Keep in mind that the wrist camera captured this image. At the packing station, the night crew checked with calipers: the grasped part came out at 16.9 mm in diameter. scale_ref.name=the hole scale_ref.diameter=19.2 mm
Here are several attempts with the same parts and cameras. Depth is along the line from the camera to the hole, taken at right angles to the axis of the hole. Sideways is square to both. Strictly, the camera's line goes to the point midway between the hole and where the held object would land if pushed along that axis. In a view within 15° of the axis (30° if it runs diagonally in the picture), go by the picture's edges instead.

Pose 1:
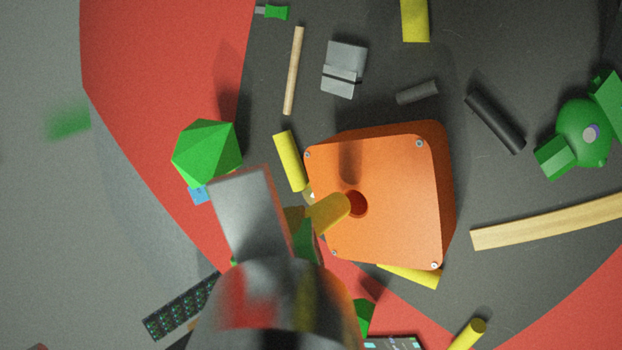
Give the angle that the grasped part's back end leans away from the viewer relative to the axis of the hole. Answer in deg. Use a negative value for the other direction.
-6
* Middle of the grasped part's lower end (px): [338, 204]

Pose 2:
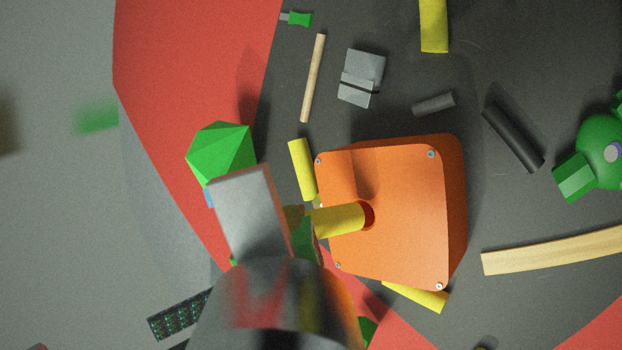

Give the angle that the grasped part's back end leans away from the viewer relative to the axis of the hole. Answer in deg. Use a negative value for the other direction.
10

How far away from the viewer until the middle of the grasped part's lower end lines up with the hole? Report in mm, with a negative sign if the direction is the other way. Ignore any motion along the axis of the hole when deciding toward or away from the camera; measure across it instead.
6
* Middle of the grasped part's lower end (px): [355, 215]

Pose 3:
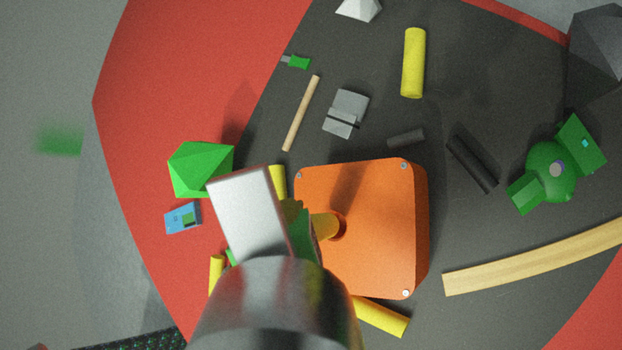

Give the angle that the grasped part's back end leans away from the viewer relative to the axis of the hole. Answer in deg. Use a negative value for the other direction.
-16

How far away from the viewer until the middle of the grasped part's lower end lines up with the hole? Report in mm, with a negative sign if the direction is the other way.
2
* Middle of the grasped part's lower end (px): [326, 225]

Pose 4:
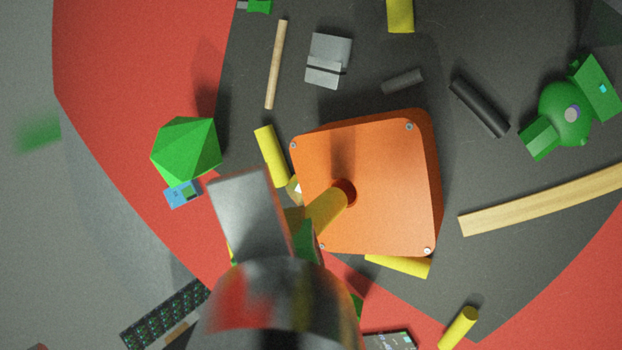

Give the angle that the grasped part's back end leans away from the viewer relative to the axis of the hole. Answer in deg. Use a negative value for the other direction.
0

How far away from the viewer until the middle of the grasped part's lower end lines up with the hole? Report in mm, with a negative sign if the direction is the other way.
0
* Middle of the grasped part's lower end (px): [335, 199]

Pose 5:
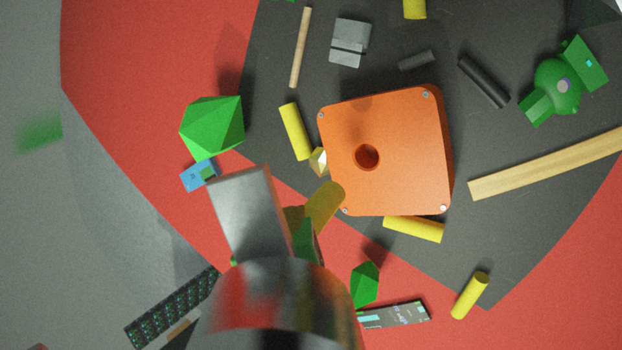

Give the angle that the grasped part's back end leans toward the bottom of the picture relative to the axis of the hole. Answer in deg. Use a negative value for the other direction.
7

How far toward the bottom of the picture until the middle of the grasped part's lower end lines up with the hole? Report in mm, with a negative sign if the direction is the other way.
-11
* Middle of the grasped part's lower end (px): [333, 192]

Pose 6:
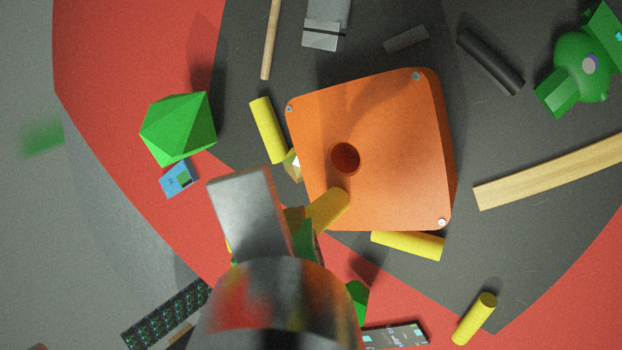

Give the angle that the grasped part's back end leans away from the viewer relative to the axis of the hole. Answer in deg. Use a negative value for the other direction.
2

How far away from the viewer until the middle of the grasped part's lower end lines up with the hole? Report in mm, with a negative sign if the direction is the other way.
-22
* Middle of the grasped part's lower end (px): [337, 199]

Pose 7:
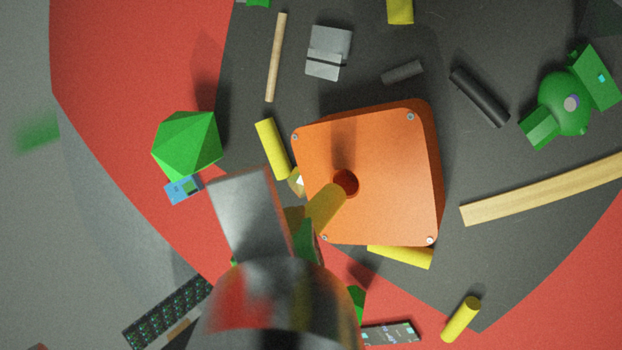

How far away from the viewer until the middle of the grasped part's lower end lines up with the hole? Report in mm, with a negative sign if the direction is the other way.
-2
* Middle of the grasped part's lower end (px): [334, 195]

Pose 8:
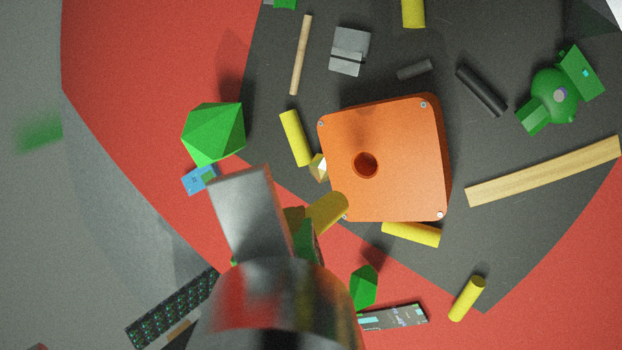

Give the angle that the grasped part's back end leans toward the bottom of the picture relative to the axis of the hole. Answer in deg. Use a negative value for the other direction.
-4

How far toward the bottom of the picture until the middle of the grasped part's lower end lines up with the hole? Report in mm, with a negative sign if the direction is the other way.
-10
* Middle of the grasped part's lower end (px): [336, 203]
